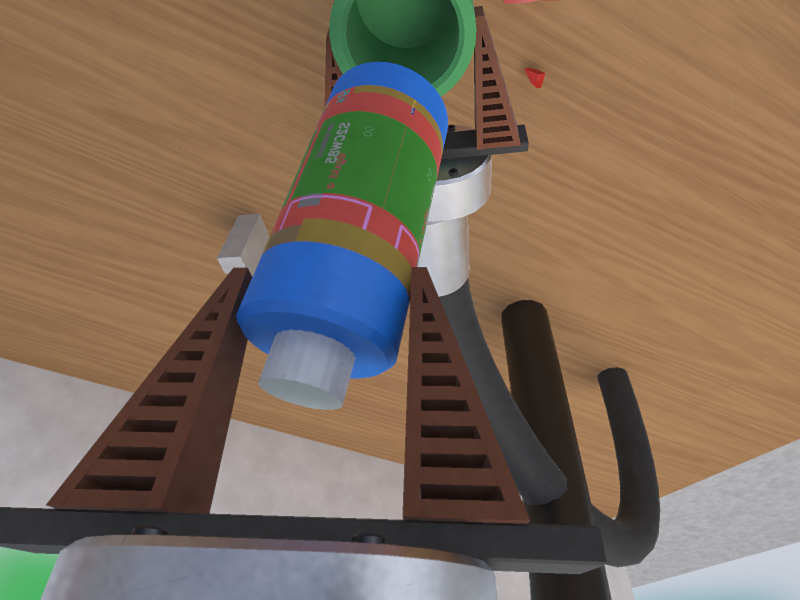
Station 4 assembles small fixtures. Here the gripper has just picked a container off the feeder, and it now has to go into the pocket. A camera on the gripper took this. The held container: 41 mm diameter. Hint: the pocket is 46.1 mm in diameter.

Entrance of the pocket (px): (402, 40)
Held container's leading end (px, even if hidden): (389, 115)
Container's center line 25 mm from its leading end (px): (373, 166)
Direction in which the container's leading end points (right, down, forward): [0.20, -0.85, 0.49]
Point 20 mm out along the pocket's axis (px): (400, 64)
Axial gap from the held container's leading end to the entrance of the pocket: 51.0 mm
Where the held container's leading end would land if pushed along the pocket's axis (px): (396, 44)
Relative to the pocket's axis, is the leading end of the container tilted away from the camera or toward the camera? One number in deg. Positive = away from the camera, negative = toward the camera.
-7
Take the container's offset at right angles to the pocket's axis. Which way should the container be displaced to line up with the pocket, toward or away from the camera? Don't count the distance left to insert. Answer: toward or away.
toward
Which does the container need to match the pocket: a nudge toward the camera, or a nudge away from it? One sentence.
It needs a nudge toward the camera.
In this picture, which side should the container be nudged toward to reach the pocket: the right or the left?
It should be nudged toward the right.
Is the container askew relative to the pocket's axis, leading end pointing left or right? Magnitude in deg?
9° right
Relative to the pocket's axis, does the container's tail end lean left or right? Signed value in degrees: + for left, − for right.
9
